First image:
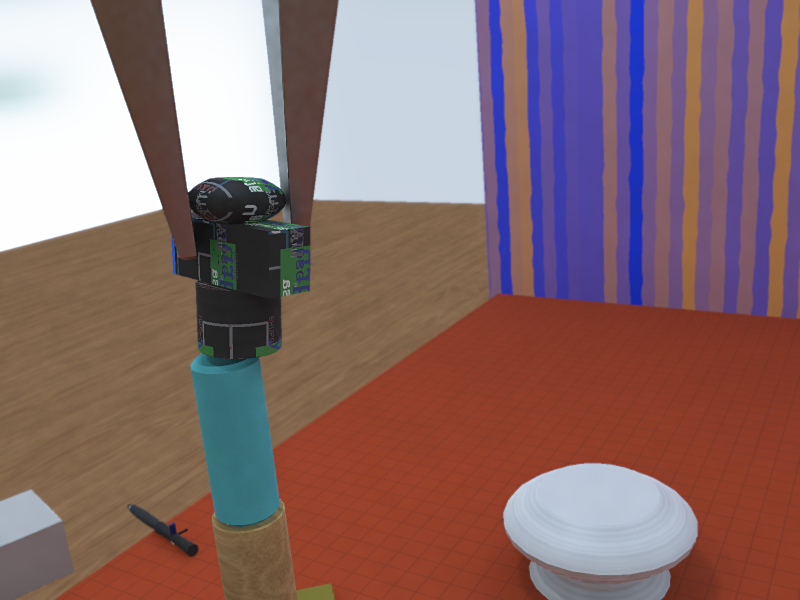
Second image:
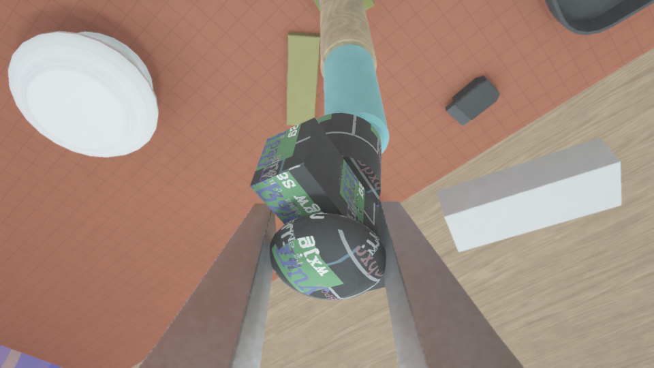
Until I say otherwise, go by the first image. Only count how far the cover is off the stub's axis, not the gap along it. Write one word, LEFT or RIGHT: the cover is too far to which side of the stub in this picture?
RIGHT
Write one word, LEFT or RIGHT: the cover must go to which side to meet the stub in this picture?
LEFT
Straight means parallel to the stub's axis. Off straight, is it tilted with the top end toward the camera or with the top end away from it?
Top away
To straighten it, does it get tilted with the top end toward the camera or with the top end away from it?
Top toward
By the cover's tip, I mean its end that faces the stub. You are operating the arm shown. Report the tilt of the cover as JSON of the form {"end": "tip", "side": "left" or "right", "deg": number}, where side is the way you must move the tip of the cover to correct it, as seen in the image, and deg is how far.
{"end": "tip", "side": "right", "deg": 7}
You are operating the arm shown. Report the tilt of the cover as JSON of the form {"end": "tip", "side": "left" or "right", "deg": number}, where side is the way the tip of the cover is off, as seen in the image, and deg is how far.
{"end": "tip", "side": "left", "deg": 7}
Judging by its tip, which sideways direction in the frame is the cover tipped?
Left
